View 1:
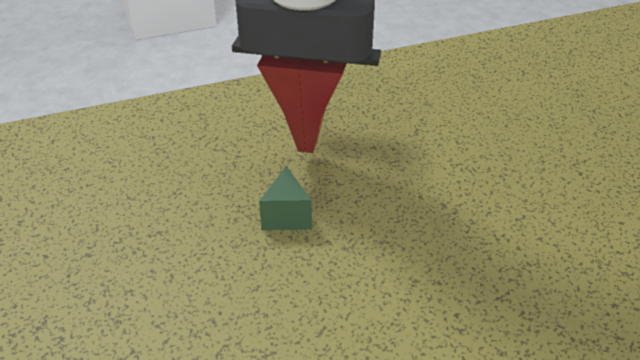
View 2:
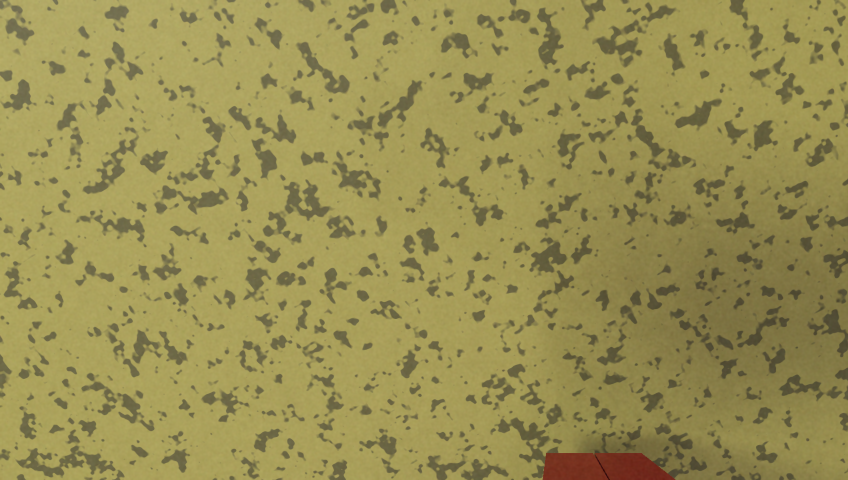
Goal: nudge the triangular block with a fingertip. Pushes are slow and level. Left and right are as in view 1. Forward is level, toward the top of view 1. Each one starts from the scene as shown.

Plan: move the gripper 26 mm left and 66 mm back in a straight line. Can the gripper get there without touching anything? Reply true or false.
false

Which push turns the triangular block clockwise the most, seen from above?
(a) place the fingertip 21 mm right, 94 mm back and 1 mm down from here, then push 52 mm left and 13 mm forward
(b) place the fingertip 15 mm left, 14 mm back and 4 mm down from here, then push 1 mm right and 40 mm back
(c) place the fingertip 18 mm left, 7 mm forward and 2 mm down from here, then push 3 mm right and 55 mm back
(a)

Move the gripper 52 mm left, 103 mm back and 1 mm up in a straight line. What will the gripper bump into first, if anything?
The triangular block

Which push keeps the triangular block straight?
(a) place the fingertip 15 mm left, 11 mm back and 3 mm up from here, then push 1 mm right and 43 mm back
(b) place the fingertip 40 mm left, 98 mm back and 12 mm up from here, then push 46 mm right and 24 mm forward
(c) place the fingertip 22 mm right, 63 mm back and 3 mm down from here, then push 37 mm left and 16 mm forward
(a)

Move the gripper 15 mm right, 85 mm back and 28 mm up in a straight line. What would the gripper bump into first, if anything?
Nothing

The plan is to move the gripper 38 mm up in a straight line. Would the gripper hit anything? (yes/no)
no

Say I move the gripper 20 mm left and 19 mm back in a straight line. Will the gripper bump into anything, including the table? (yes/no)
no
